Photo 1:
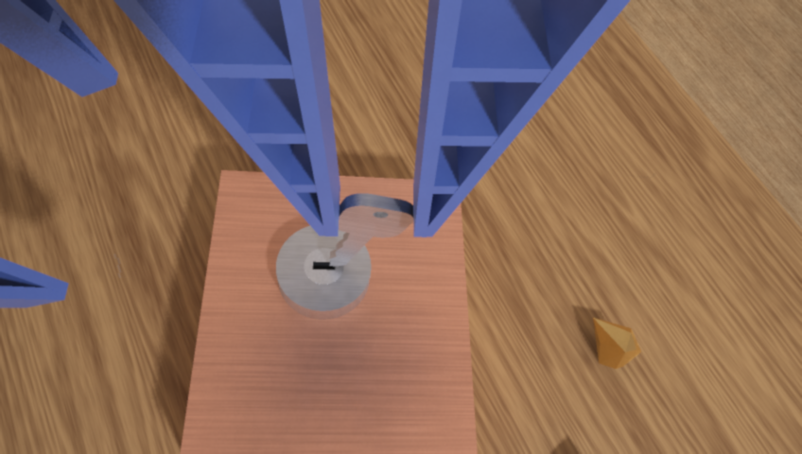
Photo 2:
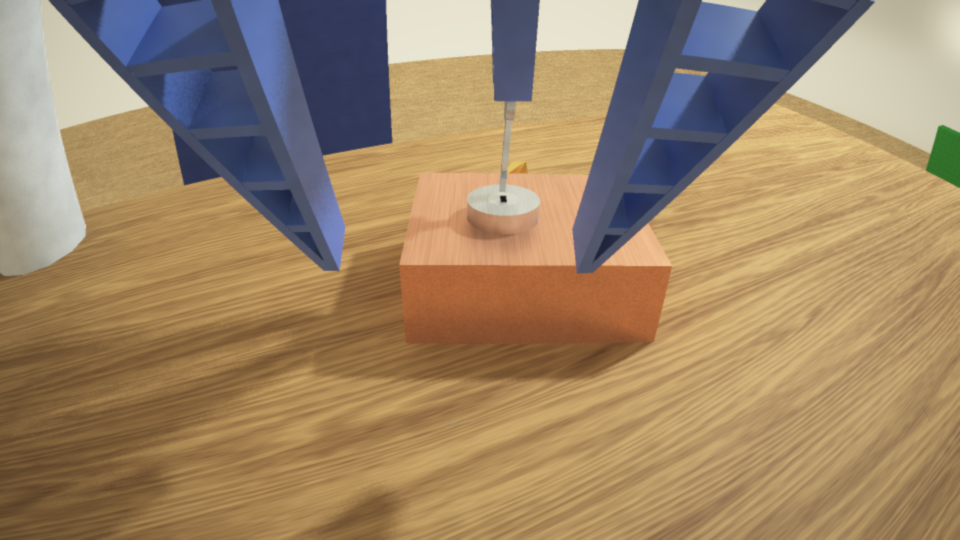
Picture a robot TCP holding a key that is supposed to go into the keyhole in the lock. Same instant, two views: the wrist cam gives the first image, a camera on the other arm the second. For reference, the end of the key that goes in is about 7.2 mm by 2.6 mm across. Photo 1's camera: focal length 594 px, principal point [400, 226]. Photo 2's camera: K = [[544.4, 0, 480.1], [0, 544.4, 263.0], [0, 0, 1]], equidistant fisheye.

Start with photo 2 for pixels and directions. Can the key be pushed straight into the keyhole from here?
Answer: Not yet. Tilt the key's top 3° to the left and 15° nearer to the camera, pivoting on its lower end. Move the key 0.7 mm to the right and 2.9 mm nearer to the camera. Then push it straight in.
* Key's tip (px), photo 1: [333, 262]
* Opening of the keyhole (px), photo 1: [324, 265]
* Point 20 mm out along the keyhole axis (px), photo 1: [323, 240]
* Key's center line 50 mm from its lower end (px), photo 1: [385, 203]
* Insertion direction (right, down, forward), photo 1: [-0.11, 0.45, 0.89]
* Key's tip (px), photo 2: [502, 191]
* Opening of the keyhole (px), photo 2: [503, 199]
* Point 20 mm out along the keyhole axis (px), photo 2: [504, 155]
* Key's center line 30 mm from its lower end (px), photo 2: [508, 122]
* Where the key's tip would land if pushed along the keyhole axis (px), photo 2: [502, 196]
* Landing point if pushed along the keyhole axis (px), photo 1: [332, 264]

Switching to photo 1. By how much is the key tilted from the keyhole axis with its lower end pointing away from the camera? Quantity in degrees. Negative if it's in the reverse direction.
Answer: 5

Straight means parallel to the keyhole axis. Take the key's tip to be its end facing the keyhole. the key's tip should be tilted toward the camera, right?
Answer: yes
